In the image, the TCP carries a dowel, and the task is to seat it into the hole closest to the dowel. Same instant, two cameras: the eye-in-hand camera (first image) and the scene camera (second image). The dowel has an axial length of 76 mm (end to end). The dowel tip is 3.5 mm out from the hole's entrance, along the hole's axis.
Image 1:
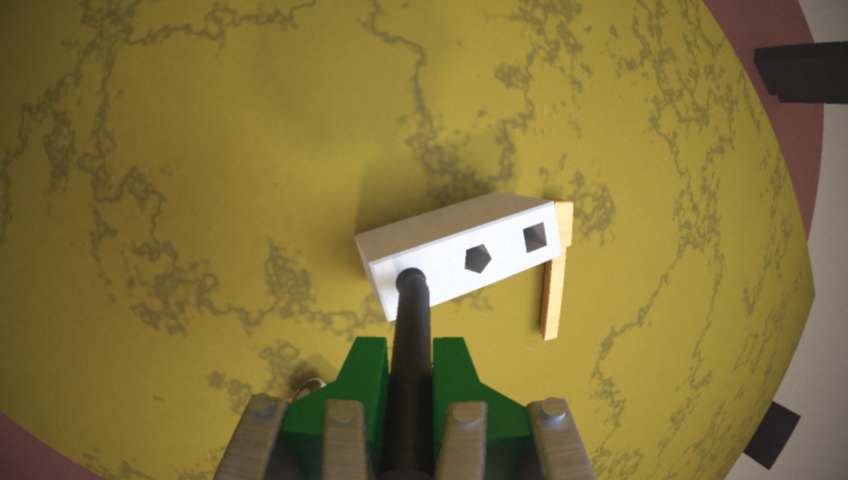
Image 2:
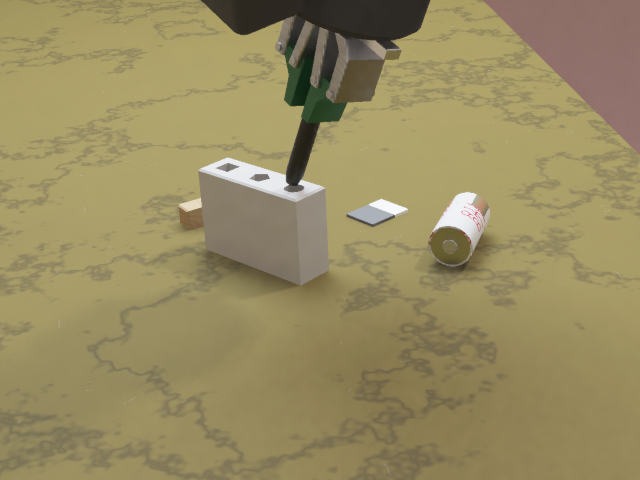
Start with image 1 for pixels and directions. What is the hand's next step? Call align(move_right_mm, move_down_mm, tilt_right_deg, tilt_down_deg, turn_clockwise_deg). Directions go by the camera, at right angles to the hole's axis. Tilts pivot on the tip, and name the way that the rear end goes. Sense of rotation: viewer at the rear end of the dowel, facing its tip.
align(-0.4, 1.0, 16, -11, 0)

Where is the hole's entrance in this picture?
[411, 282]

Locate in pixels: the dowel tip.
[414, 282]

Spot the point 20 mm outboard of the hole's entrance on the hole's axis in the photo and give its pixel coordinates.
[427, 302]

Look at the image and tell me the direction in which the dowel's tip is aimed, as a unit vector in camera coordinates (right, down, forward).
[0.00, -0.38, 0.92]

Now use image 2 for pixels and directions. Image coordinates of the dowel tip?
[291, 182]

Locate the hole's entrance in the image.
[294, 188]

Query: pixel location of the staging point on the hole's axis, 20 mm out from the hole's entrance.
[292, 154]

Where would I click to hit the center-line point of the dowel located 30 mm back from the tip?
[306, 136]

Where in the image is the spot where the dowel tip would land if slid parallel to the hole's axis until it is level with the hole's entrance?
[292, 188]

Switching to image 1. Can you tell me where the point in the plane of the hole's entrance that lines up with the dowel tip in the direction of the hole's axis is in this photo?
[412, 280]
